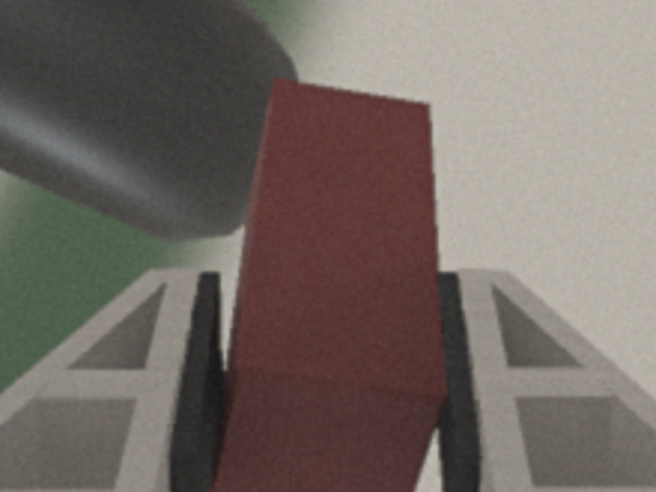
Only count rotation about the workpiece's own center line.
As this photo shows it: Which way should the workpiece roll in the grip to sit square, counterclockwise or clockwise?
counterclockwise
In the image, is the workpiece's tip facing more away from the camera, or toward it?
away
